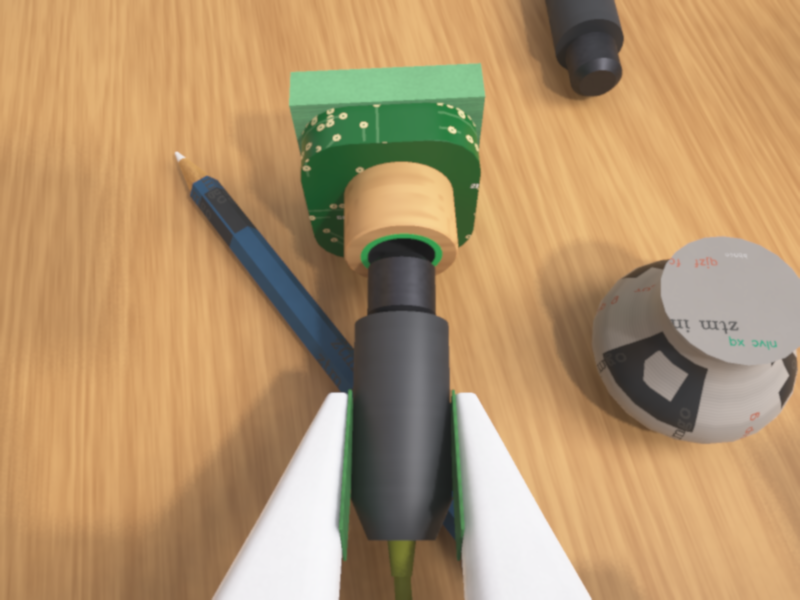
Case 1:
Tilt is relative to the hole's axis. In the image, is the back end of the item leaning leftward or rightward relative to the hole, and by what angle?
Leftward, 3°

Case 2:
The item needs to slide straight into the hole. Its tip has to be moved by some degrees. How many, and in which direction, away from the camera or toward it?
9 degrees, away from the camera.

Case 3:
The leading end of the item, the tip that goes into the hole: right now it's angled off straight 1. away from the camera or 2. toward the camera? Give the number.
2
